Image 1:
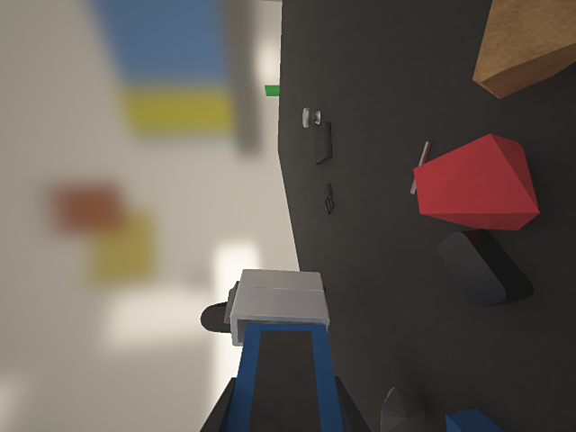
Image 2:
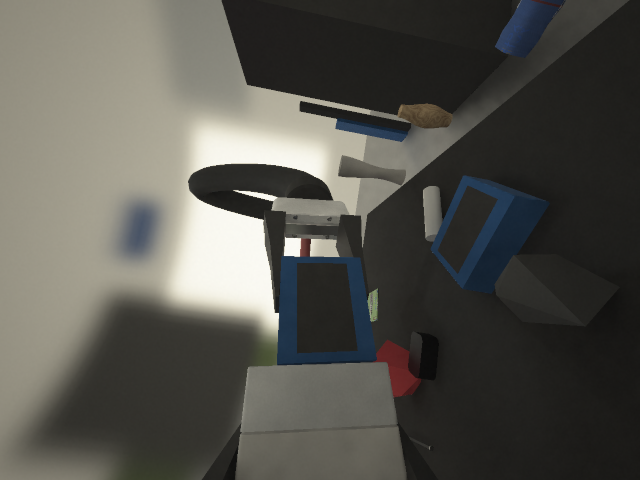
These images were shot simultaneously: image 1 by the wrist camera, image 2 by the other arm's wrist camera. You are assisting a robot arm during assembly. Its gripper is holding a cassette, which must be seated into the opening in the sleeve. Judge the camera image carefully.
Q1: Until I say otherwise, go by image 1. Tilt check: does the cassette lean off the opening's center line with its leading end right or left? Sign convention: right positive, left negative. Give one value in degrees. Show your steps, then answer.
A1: Leading end at (286, 332)
30 mm back along its center line: (285, 383)
If it were straight, that would be at (286, 383)
The difference has a component of 0.9 px left
At about 1.79 px/mm, that's 0.9 / 1.79 = 0.5 mm
Its rear end leans asin(0.5 / 30) = 1° that way, so its leading end points right
So: +1
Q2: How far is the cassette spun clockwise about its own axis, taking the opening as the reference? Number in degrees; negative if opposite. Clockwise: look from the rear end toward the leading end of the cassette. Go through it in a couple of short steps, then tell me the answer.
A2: Across its leading end, its midline runs from (249, 332) to (323, 333)
Matched to the opening, that would run from (248, 330) to (323, 335)
So it's rolled about 4° counterclockwise
So: -4
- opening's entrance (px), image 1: (279, 333)
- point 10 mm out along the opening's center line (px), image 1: (278, 347)
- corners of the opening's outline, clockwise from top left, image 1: (236, 319), (323, 322), (317, 345), (237, 342)
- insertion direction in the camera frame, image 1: [-0.01, -0.45, 0.89]
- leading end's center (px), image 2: (325, 364)
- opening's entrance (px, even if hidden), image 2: (317, 367)
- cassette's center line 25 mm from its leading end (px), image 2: (322, 318)
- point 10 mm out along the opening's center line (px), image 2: (317, 347)
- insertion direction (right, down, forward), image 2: [0.04, 0.83, -0.55]
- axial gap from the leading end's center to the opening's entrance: 1.4 mm
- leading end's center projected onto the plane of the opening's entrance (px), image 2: (325, 367)
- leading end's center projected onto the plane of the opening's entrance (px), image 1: (286, 331)
